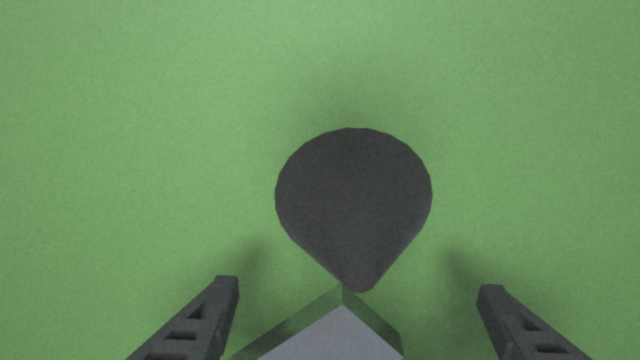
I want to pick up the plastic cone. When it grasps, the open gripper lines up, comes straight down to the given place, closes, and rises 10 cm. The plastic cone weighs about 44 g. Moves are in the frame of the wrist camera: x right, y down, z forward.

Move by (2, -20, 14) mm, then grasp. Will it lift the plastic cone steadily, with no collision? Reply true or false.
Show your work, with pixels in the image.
Open fingertips: (254, 208) and (467, 214)
Their height above the table: 28 mm
Way in: clear.
The fingers overlap it by 6 mm from their tips.
They meet a corner or a slope.
That's too steep for friction to hold.
Answer: false

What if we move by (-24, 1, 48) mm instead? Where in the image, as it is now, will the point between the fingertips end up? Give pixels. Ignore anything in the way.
(284, 259)

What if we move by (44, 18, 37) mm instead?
(471, 314)

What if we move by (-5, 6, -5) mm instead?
(340, 316)

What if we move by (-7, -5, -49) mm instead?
(340, 341)

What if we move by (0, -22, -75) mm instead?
(431, 270)

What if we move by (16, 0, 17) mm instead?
(402, 275)
